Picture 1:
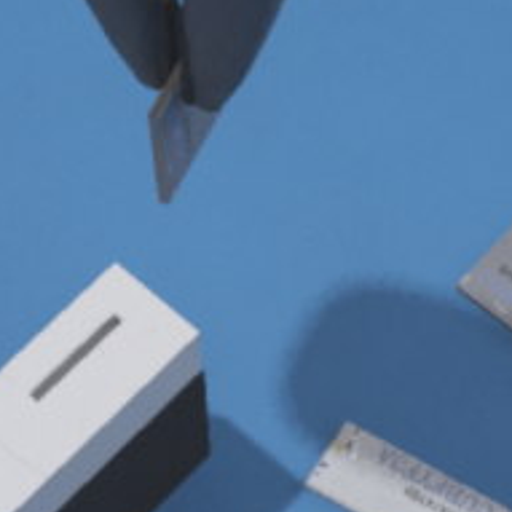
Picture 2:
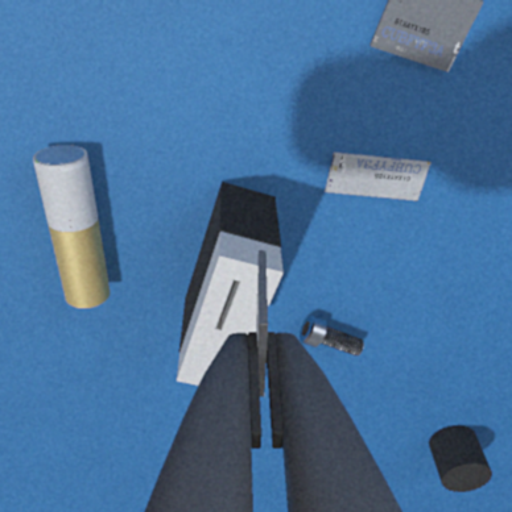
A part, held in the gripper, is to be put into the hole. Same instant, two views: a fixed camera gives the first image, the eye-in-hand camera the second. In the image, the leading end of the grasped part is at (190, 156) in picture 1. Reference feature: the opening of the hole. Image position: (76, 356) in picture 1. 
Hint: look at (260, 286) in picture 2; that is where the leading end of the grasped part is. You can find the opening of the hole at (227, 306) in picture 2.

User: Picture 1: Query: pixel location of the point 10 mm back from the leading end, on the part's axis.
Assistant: (187, 129)
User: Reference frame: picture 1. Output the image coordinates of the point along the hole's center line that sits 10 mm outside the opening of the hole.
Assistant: (72, 333)
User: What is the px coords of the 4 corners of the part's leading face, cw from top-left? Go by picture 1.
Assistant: (212, 107), (222, 111), (168, 206), (158, 202)
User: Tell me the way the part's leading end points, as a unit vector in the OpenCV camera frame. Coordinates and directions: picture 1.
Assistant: [0.06, 0.59, 0.80]
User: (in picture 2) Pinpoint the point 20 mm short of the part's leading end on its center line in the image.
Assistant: (261, 330)
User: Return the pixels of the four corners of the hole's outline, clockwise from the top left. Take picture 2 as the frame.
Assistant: (233, 280), (240, 282), (221, 331), (215, 329)
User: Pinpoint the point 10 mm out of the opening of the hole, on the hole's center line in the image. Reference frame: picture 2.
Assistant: (227, 323)
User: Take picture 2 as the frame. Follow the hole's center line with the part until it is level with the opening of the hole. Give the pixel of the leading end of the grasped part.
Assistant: (257, 226)
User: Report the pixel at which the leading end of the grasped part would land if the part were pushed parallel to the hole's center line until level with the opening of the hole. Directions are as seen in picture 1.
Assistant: (196, 240)
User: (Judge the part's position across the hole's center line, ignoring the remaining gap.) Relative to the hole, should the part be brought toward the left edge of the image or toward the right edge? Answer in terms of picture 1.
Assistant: It should be brought toward the left edge.
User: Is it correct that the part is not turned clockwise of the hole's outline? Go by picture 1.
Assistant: Yes
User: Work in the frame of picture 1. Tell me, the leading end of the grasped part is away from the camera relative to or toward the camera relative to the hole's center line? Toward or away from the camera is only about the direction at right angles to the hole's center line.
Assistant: away
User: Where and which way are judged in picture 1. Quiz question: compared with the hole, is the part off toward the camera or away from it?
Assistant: Away from it
